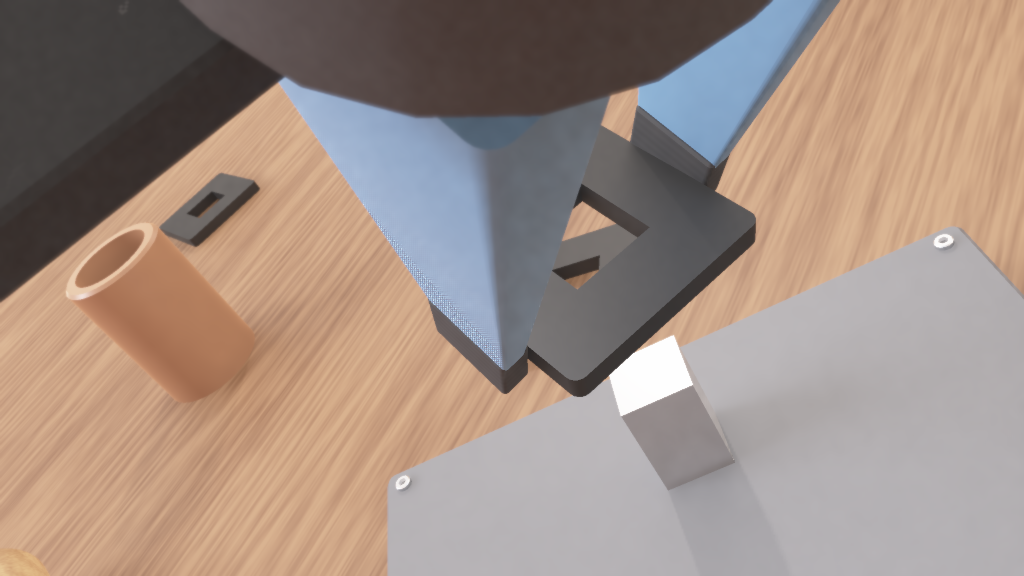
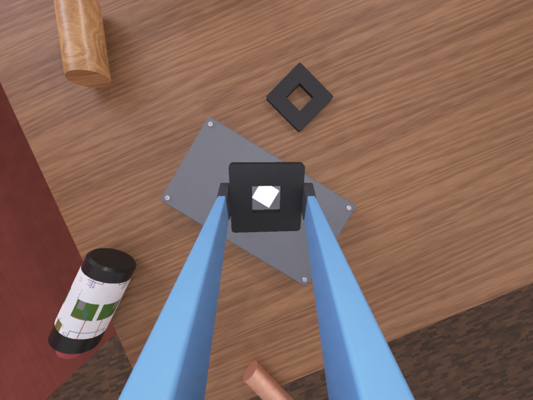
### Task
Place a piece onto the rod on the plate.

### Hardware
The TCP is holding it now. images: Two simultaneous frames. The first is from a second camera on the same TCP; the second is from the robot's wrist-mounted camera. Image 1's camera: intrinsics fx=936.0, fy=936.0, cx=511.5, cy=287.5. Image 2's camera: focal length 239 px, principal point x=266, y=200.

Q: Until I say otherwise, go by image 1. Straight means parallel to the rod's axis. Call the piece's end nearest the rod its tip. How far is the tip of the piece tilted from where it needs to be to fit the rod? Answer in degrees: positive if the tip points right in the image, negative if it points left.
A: -12°

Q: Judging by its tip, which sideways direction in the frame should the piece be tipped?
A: Right

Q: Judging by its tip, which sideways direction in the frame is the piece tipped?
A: Left

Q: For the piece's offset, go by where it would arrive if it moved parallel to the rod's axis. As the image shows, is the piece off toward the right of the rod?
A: Yes

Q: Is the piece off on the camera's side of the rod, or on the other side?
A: the camera's side

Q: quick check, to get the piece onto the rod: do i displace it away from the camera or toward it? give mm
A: away from the camera, 0.7 mm

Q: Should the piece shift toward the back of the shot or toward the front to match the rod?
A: Toward the back

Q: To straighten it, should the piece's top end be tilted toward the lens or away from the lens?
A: Away from the lens, 17 degrees.

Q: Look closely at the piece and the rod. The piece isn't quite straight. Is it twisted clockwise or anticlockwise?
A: anticlockwise
